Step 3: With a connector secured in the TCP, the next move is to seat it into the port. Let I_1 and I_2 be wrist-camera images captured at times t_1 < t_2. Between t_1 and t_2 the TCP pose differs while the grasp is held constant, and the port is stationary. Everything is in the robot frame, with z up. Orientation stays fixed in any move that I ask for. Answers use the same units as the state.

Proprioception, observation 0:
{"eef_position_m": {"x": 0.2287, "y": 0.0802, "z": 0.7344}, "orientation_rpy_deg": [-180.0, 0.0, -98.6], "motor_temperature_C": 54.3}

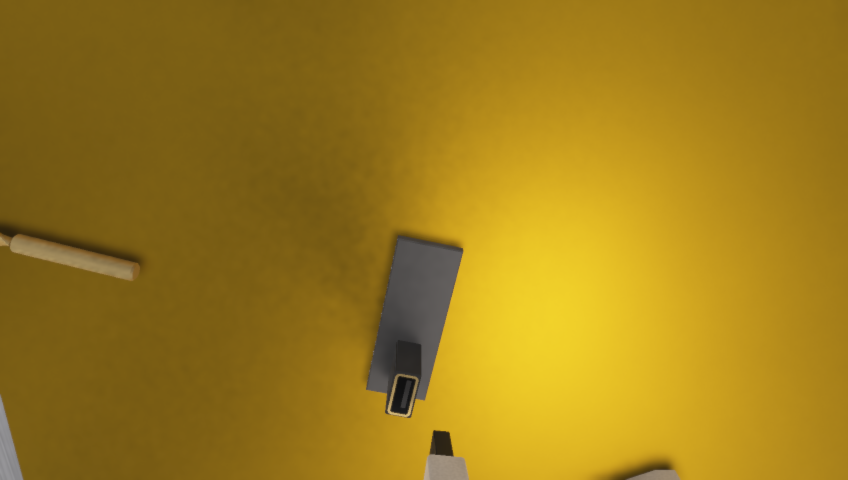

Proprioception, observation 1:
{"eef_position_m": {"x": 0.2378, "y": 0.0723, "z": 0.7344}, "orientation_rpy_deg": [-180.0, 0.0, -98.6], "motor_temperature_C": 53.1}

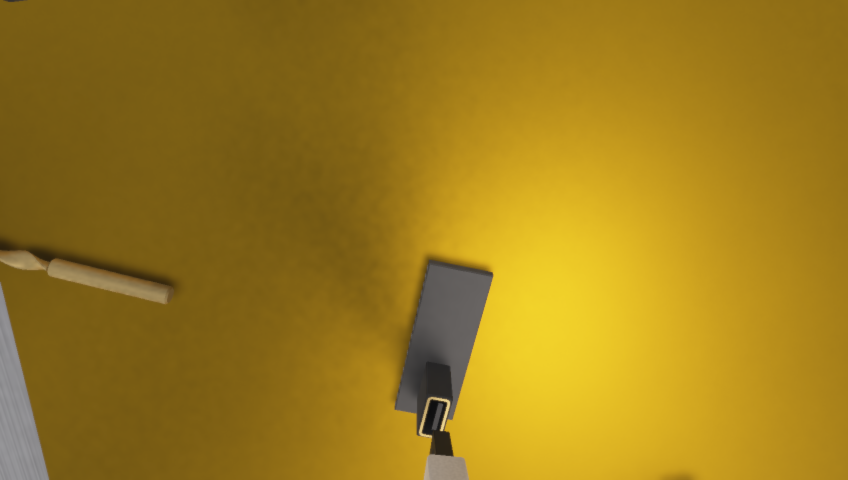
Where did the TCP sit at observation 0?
{"x": 0.2287, "y": 0.0802, "z": 0.7344}
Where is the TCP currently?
{"x": 0.2378, "y": 0.0723, "z": 0.7344}
